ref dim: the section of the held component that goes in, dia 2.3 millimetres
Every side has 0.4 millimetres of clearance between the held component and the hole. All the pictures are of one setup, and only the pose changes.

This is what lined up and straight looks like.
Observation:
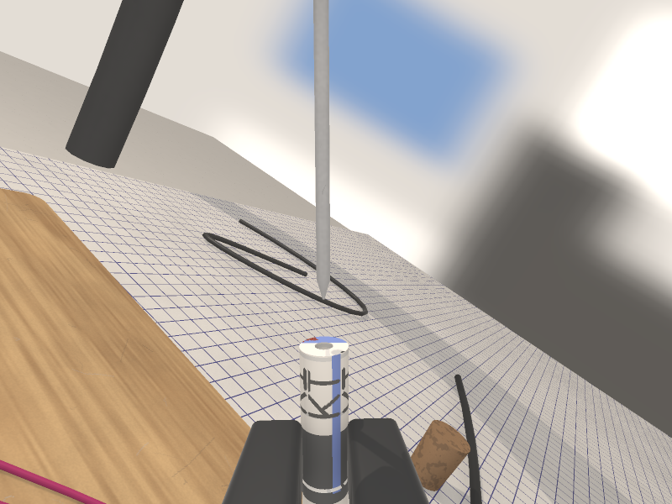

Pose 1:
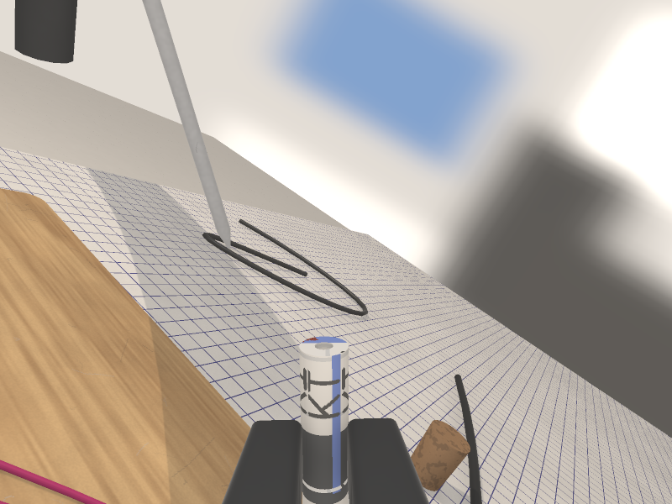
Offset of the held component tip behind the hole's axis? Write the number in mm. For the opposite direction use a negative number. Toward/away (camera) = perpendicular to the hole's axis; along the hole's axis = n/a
6.3
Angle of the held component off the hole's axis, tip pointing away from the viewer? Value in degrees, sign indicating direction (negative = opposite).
17
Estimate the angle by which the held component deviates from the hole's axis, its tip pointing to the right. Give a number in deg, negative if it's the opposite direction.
11
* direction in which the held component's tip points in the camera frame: [0.16, 0.85, 0.49]

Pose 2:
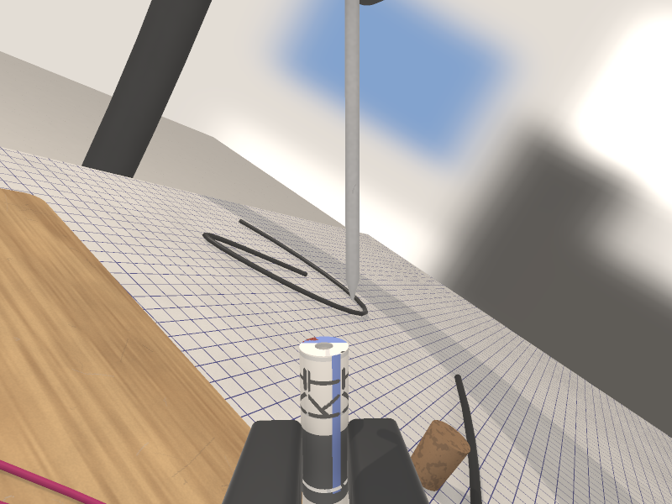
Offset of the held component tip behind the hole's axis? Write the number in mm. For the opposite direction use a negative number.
-0.5
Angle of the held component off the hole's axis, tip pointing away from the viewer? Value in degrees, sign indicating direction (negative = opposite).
-5
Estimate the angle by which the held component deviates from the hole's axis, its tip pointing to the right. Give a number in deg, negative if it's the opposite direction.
0
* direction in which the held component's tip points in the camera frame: [0.01, 0.99, 0.13]

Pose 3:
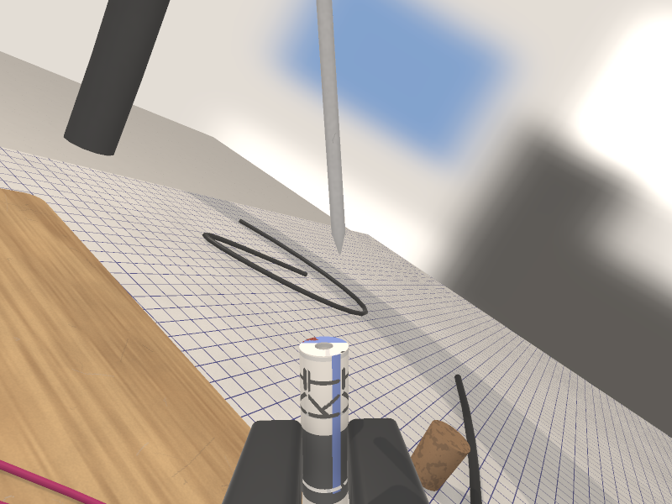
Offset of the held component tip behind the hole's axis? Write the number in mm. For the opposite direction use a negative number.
-0.4
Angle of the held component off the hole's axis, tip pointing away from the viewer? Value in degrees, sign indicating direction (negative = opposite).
1
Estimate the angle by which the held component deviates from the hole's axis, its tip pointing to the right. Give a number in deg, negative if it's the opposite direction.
3
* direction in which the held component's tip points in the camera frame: [0.06, 0.97, 0.23]

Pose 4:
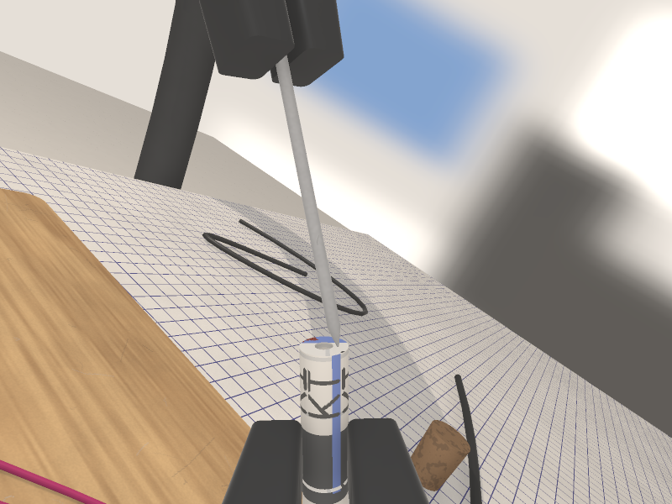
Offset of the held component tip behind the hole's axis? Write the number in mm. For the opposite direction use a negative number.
-0.9
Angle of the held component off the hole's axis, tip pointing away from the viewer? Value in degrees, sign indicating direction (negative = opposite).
-16
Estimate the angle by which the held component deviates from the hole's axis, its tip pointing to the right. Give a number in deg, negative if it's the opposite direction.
11
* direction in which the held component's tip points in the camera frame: [0.20, 0.98, -0.07]

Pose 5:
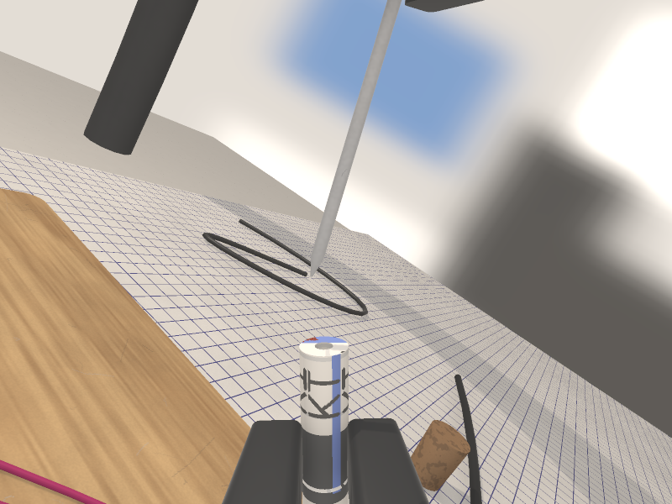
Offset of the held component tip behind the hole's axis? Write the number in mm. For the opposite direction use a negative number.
2.4
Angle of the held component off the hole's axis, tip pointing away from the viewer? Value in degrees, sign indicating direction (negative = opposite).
-8
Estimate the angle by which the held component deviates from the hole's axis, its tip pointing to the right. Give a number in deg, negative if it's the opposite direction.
-17
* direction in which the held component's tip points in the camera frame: [-0.29, 0.96, 0.05]

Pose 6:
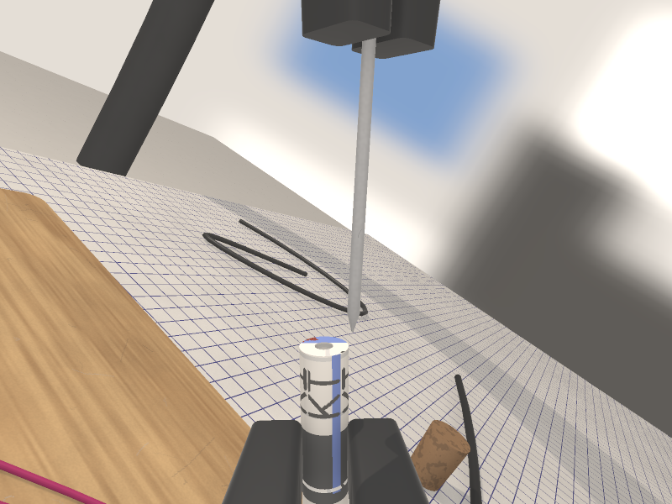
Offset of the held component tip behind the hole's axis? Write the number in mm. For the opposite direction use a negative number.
6.2
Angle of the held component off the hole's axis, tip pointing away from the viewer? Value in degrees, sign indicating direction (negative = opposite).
-3
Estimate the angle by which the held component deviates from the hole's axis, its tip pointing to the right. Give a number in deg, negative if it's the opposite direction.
-3
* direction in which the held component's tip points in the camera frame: [-0.05, 0.99, 0.16]

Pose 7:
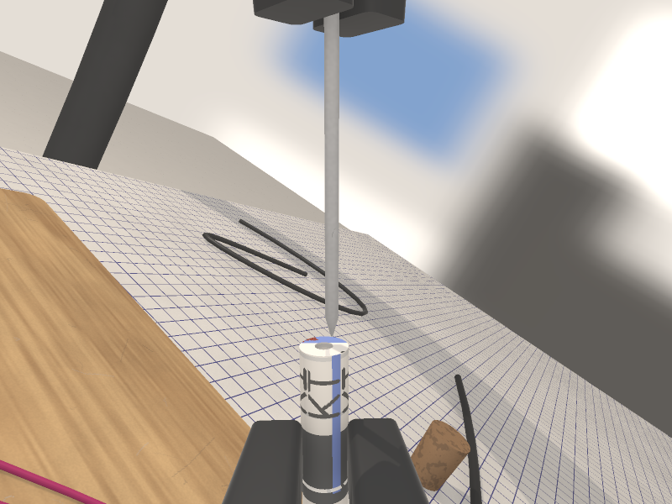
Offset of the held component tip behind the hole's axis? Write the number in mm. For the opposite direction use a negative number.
0.7
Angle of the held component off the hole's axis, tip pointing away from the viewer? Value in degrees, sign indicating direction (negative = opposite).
1
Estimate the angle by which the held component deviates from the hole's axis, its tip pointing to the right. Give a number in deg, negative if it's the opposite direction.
0
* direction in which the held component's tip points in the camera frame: [0.00, 0.97, 0.23]
